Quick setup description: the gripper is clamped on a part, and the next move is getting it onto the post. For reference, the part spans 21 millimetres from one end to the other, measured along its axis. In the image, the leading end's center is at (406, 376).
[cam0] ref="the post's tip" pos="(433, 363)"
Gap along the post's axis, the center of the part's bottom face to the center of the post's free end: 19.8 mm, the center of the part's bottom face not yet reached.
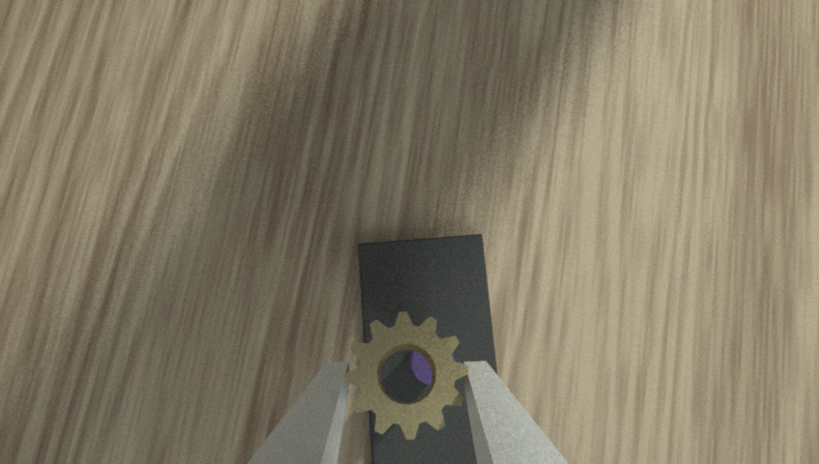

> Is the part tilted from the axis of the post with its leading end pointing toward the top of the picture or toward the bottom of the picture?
down
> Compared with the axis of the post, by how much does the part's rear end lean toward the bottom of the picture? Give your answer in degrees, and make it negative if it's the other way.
-5
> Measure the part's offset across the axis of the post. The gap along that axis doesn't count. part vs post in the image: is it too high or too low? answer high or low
low
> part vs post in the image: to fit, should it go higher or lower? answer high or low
high
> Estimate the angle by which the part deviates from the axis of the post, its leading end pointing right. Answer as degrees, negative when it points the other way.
1
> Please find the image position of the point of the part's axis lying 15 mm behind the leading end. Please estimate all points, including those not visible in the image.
(406, 374)
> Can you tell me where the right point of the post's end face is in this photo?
(454, 363)
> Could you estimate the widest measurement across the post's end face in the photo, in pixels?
45
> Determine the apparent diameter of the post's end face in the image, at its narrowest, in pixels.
43
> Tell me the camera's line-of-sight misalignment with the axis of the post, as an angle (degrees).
4
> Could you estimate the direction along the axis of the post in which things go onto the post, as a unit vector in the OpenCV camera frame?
[-0.02, 0.19, 0.98]
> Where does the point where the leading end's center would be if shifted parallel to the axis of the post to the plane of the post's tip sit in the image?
(405, 372)
